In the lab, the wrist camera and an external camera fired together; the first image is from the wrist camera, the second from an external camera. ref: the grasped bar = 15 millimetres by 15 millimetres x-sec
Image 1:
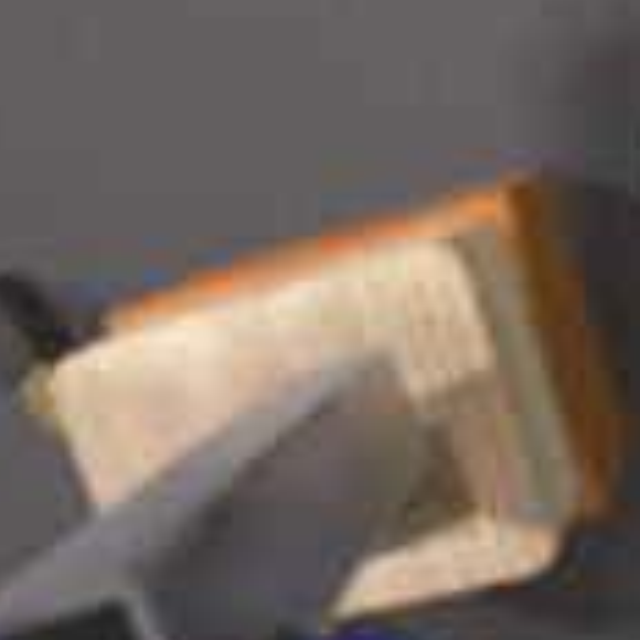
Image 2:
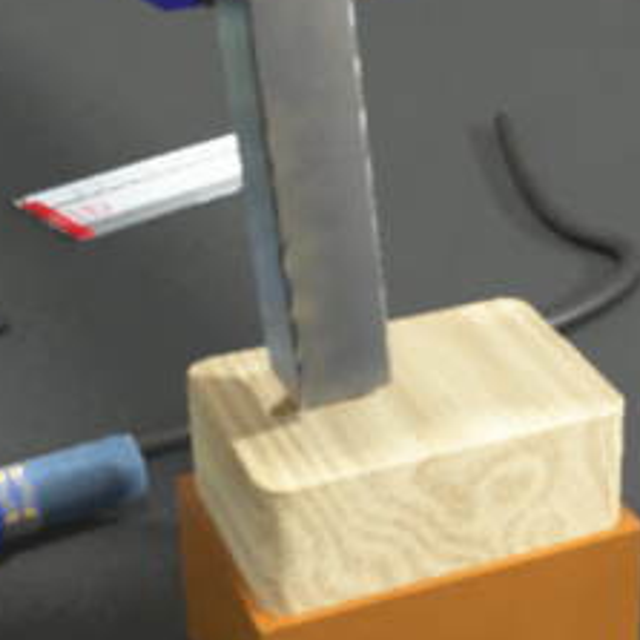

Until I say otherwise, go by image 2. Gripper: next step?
Tilt the grasped bar's tail end 4° to the right and 4° further from the camera, pivoting on its tip. Twist it 2° clockwise, as seen from its tail end. Move the grasped bar 4 mm to the left and 12 mm further from the camera. Then slide it straight in.
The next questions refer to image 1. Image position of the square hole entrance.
x=406, y=496
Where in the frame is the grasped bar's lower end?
x=353, y=421
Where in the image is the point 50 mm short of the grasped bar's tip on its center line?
x=212, y=570
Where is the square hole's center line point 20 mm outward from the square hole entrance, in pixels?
x=360, y=560
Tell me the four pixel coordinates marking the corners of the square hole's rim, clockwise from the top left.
x=330, y=453, x=443, y=423, x=483, y=538, x=371, y=564
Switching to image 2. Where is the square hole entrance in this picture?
x=305, y=381
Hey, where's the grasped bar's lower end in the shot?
x=331, y=374
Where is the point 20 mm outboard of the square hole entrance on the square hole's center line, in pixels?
x=299, y=269
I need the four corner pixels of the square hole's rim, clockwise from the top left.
x=243, y=369, x=335, y=350, x=368, y=393, x=273, y=413
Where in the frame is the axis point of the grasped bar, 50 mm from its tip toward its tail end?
x=292, y=76
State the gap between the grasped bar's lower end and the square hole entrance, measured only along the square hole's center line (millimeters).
8 mm
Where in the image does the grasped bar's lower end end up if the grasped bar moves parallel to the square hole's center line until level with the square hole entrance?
x=333, y=417
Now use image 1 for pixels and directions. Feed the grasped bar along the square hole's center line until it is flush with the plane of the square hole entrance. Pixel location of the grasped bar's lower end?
x=372, y=402
